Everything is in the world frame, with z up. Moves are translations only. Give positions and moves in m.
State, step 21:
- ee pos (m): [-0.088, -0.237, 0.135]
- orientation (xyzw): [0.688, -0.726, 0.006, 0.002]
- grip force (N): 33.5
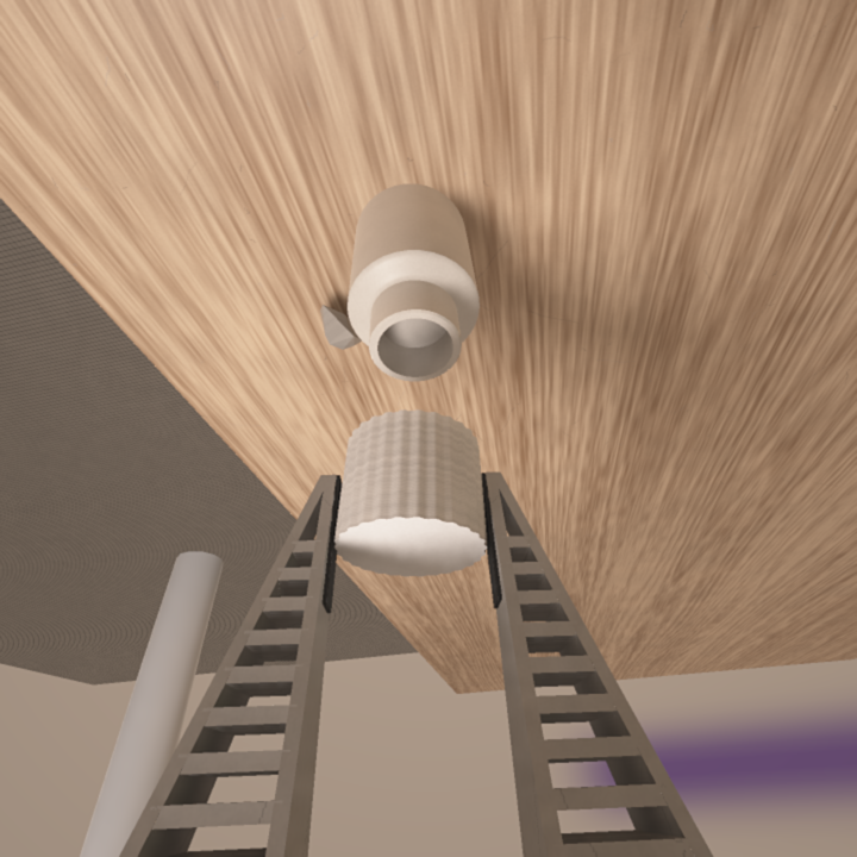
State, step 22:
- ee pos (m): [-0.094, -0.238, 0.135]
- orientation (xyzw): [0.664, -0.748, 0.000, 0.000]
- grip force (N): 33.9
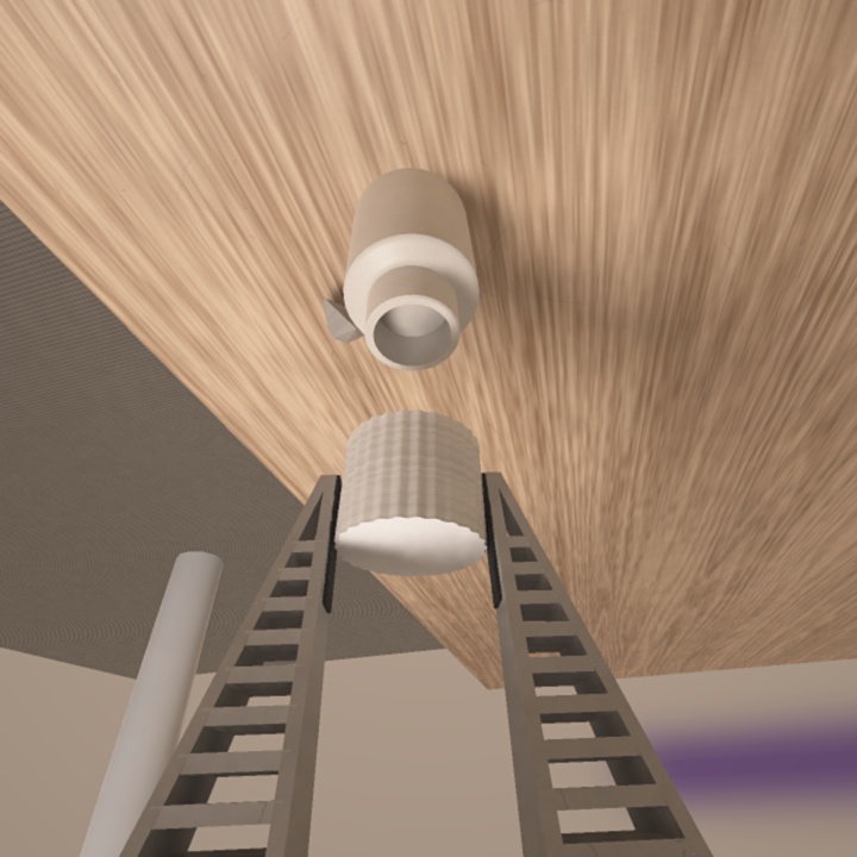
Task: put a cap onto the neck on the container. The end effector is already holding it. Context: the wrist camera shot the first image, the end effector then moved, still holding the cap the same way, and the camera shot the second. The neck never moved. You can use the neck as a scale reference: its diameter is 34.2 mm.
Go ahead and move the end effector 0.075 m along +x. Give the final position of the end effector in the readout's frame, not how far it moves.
[-0.019, -0.238, 0.135]

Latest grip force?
33.9 N
